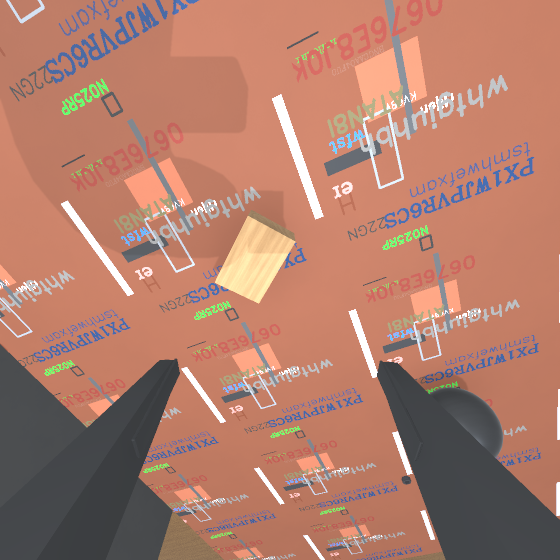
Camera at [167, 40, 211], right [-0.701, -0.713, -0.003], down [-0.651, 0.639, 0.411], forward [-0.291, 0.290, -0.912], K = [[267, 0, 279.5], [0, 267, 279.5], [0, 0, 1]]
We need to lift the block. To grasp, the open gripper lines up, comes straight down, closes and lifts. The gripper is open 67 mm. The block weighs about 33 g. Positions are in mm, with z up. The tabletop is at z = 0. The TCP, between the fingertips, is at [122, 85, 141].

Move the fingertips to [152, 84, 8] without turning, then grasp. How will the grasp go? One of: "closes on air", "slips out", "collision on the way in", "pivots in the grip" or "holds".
slips out

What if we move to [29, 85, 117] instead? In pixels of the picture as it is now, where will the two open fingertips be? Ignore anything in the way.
[341, 434] and [470, 436]

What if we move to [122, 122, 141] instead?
[119, 419] and [297, 421]
